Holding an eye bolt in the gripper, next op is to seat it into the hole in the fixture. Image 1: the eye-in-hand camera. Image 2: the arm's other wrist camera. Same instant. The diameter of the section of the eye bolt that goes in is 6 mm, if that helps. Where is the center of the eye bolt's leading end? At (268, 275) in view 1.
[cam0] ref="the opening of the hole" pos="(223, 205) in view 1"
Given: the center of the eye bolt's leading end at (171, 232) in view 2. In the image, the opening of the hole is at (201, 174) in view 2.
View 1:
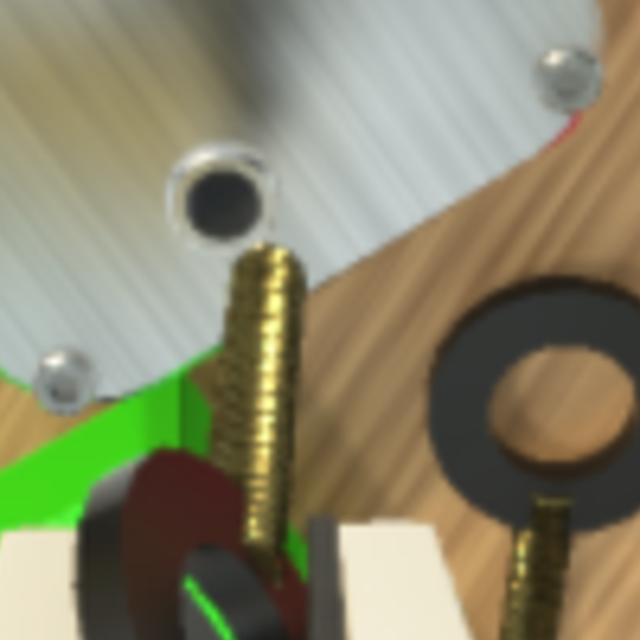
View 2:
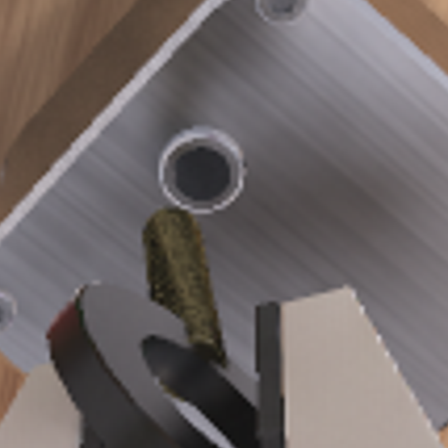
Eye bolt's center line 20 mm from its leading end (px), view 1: (251, 440)
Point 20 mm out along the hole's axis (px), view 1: (227, 334)
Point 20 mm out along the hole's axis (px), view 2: (201, 254)
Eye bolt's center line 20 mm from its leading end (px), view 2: (182, 307)
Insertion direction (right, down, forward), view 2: [-0.06, -0.44, 0.90]
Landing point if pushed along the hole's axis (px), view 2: (173, 185)
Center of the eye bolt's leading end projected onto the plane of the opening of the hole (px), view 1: (264, 200)
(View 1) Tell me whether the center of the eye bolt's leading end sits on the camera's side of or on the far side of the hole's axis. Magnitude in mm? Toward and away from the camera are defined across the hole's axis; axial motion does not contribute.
0.3 mm to the camera's side
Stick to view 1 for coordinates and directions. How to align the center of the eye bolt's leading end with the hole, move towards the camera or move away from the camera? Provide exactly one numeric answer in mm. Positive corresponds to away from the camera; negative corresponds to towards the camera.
0.3
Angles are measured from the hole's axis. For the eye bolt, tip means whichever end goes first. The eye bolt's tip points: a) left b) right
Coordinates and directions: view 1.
b
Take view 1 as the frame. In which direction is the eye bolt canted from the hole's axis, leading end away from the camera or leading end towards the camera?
Towards
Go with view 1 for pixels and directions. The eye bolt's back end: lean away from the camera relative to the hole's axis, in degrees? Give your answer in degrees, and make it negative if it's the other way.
4
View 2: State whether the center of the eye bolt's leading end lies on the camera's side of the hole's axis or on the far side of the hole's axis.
Far side
